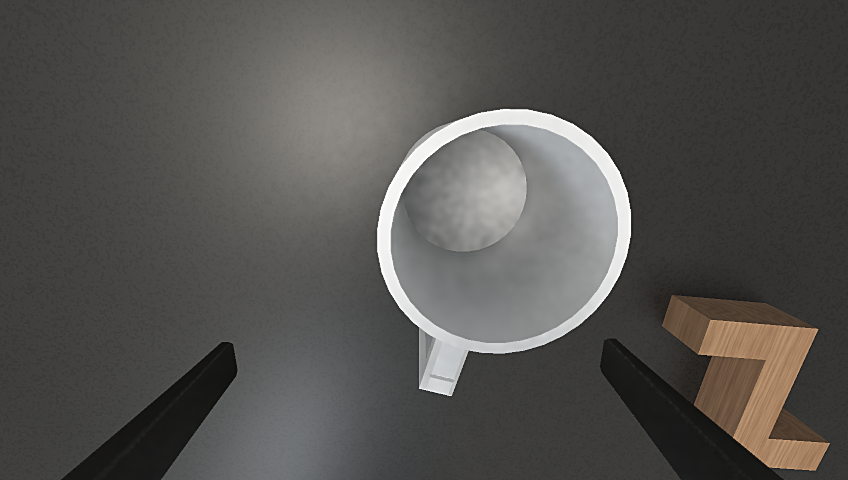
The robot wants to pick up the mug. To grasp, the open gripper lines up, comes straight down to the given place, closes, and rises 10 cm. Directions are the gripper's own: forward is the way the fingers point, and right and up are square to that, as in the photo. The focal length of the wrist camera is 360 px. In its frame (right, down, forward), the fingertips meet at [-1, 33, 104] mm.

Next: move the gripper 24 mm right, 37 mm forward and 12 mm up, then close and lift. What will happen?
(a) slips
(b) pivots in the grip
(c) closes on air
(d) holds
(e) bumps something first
d
